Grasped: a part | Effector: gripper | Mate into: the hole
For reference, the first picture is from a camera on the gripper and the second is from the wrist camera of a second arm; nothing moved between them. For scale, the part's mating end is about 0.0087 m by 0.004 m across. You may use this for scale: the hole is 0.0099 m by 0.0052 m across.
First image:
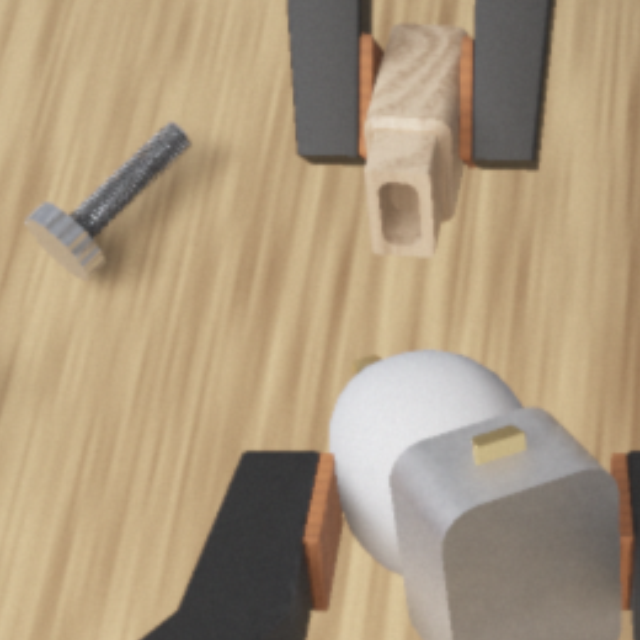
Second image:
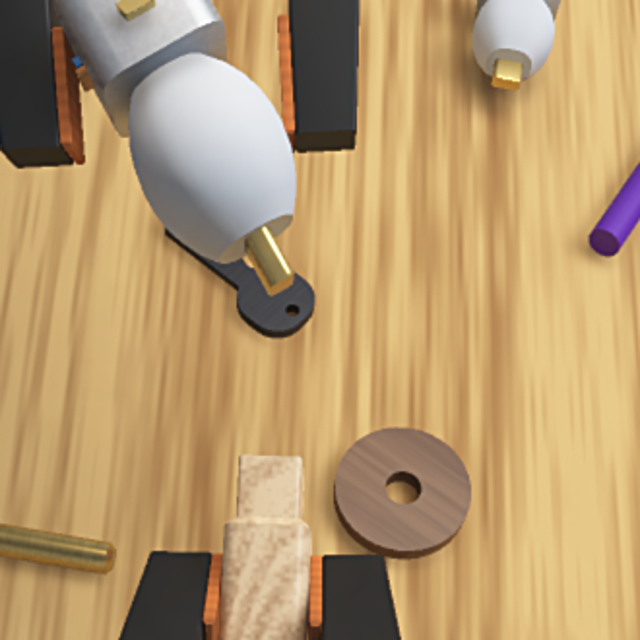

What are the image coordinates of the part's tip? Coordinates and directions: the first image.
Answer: (369, 387)
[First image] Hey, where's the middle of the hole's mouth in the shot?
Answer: (400, 215)
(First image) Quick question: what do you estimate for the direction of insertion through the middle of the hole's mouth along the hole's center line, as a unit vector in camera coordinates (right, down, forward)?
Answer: [0.08, -0.78, 0.62]
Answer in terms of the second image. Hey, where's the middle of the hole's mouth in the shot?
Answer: (272, 468)
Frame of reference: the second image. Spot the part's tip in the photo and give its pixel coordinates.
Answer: (282, 285)
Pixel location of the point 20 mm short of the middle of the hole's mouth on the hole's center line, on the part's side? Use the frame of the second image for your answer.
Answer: (279, 326)
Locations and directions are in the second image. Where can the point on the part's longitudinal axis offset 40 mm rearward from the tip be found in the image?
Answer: (137, 26)
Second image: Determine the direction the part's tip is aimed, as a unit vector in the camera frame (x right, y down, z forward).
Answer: [0.49, 0.86, 0.12]
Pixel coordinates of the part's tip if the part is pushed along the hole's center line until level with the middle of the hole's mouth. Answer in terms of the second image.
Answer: (273, 474)
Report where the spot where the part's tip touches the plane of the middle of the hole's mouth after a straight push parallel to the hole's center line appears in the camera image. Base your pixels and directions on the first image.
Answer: (403, 239)
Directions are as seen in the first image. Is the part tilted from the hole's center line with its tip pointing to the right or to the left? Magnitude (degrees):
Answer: Left, 27 deg
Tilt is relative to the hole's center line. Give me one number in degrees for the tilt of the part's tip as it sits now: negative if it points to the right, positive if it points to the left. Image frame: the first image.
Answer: +27°
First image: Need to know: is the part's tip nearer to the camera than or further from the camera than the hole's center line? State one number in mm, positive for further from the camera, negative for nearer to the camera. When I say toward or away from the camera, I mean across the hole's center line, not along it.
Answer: 4
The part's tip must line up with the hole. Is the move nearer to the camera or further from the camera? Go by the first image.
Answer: Nearer
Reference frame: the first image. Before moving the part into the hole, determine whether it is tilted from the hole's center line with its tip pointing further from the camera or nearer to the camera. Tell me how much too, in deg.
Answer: Further, 23 deg
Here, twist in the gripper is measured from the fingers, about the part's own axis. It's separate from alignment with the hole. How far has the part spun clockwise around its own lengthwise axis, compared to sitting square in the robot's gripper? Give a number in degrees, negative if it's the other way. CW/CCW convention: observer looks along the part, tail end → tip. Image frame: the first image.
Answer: -4
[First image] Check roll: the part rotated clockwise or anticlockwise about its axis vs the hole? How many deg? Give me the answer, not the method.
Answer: Anticlockwise, 1 deg
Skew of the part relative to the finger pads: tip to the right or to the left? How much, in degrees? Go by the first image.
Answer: Left, 27 deg
